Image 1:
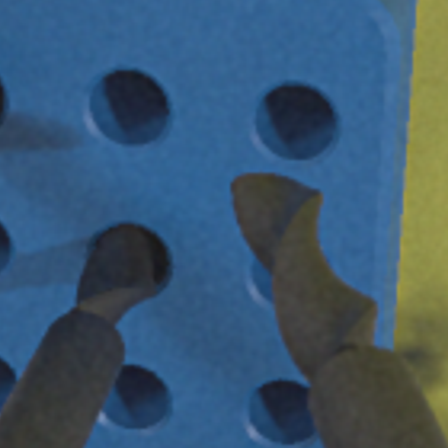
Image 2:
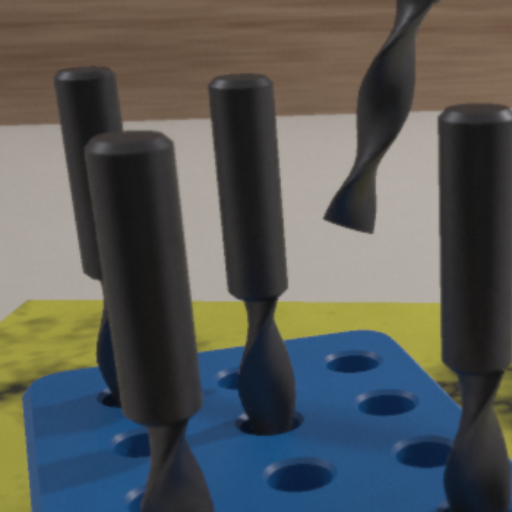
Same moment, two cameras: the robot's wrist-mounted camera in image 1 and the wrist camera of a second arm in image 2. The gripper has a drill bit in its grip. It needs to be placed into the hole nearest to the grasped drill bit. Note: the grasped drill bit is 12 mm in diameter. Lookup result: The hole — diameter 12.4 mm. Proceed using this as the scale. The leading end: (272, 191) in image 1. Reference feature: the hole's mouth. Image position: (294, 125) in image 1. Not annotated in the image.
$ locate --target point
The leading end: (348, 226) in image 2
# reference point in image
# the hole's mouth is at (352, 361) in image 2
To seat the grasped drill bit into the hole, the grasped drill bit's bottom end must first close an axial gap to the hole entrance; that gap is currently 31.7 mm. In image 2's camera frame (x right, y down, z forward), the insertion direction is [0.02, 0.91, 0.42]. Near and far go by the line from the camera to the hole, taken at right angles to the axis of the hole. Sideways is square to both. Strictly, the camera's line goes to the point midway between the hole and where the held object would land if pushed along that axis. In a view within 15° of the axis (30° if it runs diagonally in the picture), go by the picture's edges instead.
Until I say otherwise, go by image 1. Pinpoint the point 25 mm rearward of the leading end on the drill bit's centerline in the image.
(310, 277)

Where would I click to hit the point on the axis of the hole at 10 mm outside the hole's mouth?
(285, 149)

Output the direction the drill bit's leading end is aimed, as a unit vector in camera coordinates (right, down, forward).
[-0.23, -0.47, 0.85]

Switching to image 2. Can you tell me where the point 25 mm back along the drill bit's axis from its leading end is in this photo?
(379, 117)

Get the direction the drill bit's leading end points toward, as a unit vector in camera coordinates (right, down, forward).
[-0.30, 0.90, 0.32]

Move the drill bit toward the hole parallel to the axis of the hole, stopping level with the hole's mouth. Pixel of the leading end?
(354, 356)

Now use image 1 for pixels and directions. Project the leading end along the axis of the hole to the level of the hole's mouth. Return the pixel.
(303, 109)

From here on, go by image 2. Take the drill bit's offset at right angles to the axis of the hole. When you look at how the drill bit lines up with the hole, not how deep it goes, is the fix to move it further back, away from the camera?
No

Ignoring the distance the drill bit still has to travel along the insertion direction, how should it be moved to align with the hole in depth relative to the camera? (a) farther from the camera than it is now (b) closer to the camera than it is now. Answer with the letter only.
b

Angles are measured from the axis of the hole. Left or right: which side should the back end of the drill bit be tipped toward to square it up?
Left

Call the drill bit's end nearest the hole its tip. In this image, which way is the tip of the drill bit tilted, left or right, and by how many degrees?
Left, 19 degrees

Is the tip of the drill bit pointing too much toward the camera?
Yes

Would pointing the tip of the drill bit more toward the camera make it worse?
Yes

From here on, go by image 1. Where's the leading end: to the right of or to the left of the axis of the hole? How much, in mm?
right, 0.5 mm

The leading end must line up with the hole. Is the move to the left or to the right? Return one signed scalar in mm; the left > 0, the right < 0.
0.5
